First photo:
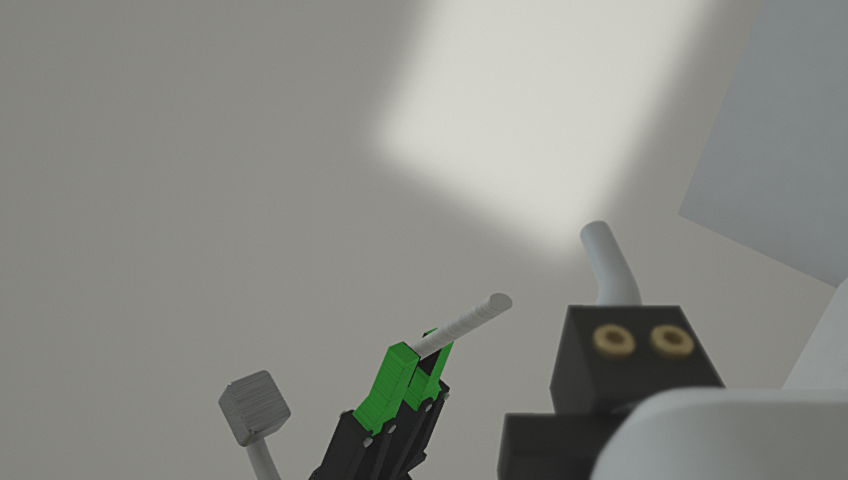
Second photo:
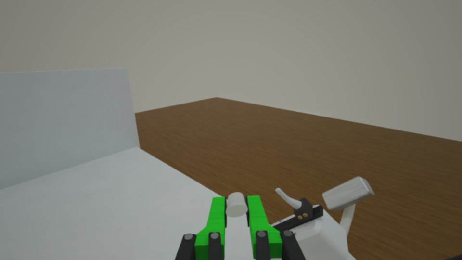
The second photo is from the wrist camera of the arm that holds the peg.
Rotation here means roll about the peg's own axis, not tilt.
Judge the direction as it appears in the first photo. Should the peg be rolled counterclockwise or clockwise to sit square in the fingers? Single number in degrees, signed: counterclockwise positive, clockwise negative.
10
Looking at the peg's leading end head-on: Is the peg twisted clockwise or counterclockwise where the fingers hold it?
clockwise
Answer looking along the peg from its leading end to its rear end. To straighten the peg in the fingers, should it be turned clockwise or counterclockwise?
counterclockwise
